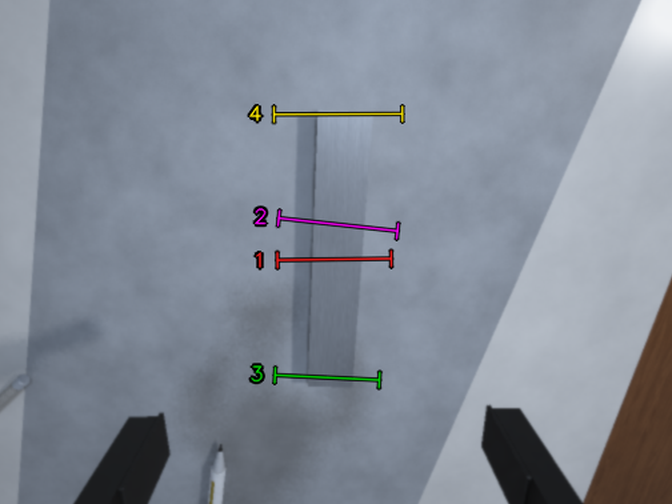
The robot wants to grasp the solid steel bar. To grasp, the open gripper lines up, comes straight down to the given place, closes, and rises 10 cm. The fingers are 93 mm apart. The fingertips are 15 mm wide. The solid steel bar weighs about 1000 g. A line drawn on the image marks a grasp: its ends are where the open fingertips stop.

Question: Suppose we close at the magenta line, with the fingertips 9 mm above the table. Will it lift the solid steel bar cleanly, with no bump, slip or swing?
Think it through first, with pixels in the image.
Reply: Open fingertips: (278, 218) and (397, 231)
Way in: clear.
The fingers overlap it by 5 mm from their tips.
Width at the pads: 39 mm
Once gripped, the pads press on it head-on.
Weight: about 1000 g
Center of mass: (336, 260), 31 mm horizontally from the middle of where it's gripped
That's more twist than the pads can resist.
Answer: No
